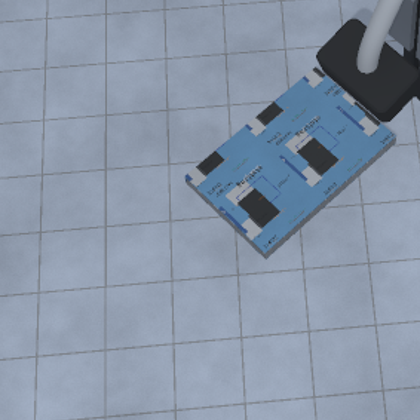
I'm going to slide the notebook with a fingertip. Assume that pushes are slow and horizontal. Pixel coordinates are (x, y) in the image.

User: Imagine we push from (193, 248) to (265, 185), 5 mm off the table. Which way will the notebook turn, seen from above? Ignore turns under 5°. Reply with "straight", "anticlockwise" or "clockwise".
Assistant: straight
